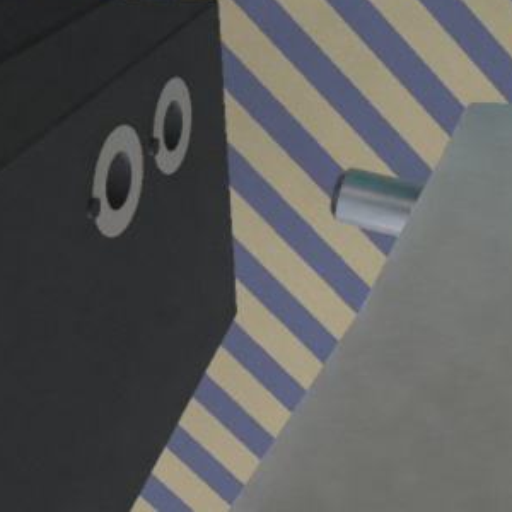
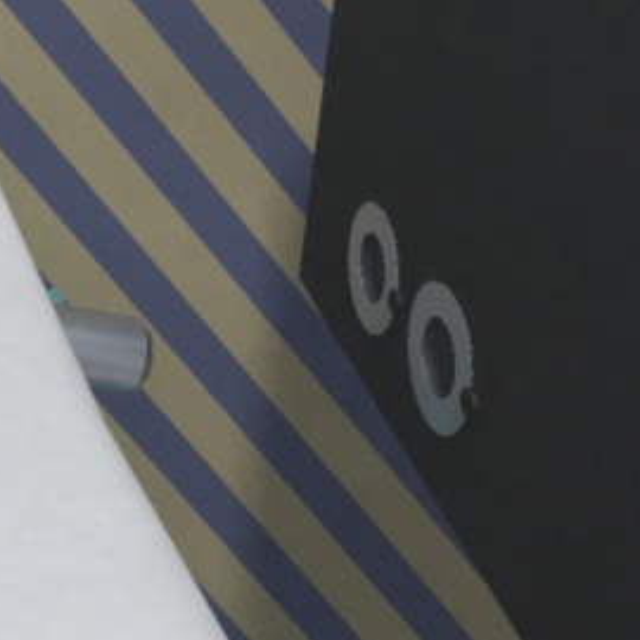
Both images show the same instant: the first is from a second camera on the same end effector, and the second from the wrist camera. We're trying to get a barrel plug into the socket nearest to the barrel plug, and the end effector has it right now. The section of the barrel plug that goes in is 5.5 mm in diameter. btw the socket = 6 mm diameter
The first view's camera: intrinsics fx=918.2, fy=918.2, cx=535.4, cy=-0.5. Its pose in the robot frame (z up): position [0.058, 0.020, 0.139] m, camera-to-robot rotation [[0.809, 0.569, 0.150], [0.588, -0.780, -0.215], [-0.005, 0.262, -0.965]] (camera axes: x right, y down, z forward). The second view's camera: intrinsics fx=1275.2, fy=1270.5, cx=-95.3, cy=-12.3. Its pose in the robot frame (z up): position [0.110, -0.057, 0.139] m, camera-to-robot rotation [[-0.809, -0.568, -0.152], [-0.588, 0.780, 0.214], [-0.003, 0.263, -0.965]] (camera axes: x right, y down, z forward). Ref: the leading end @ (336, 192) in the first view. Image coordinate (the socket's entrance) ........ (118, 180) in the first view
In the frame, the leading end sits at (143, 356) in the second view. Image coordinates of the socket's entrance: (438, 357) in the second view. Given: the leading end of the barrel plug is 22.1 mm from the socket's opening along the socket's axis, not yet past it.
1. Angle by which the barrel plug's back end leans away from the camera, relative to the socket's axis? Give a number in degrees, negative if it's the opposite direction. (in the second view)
-9
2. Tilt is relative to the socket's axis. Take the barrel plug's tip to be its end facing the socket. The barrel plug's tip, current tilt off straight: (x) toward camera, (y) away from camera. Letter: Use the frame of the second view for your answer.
y
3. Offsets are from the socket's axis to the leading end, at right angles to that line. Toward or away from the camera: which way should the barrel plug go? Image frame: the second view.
Away from the camera
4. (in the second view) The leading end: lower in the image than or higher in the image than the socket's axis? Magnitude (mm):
1 mm lower
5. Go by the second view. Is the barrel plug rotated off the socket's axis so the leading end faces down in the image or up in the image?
down
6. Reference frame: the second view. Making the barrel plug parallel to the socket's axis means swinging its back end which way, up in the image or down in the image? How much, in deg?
7° down
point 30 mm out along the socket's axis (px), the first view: (416, 190)
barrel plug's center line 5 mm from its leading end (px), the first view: (384, 203)
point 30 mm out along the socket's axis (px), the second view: (35, 345)
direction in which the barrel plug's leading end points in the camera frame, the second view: [0.98, 0.19, 0.12]
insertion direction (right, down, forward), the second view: [1.00, 0.03, 0.01]
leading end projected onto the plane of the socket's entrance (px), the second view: (444, 365)
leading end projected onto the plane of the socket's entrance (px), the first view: (114, 185)
